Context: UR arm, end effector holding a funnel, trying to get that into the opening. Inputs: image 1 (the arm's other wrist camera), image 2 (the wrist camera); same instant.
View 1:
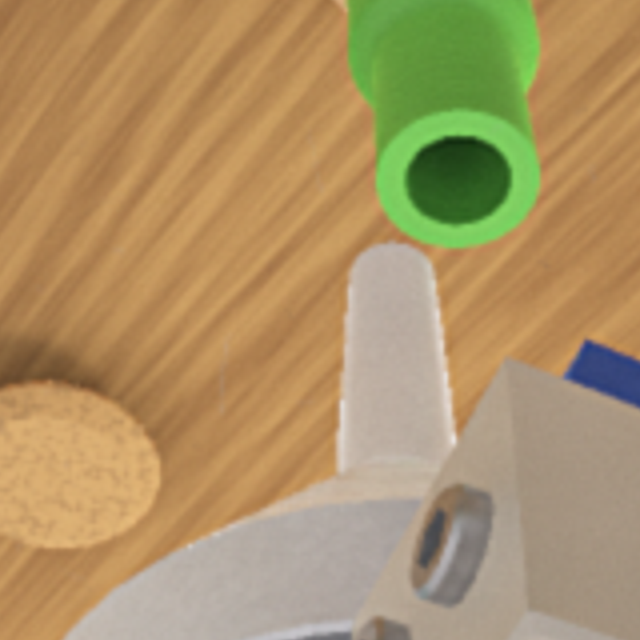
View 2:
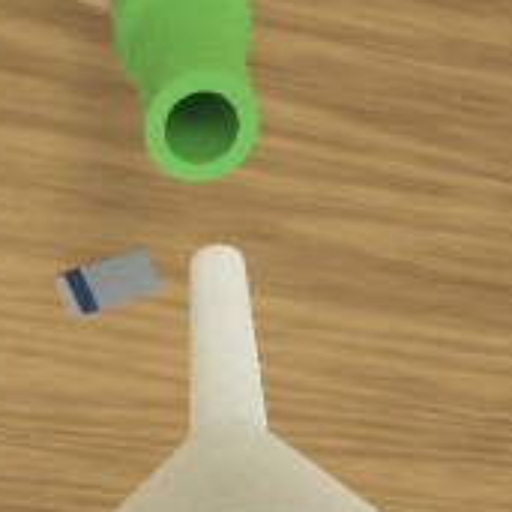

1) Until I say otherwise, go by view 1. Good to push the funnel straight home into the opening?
Not yet. Tilt the funnel's rear end 5° away from the viewer, pivoting on its tip. Move the funnel 8.2 mm to the right and 4.3 mm away from the viewer. Then guide it straight in.
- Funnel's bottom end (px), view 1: (392, 279)
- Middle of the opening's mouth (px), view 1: (458, 180)
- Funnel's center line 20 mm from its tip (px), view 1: (395, 387)
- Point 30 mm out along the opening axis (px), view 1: (474, 332)
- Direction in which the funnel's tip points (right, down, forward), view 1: [-0.02, -0.72, 0.70]
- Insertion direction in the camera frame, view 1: [-0.02, -0.77, 0.64]
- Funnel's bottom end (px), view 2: (217, 267)
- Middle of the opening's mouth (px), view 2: (201, 128)
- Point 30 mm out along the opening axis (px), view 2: (222, 234)
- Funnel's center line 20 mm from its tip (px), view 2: (223, 354)
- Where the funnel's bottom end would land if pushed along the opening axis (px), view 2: (200, 178)
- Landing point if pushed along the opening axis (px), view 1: (386, 155)
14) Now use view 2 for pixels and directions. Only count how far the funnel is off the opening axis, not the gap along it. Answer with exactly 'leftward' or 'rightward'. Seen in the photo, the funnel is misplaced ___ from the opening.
leftward
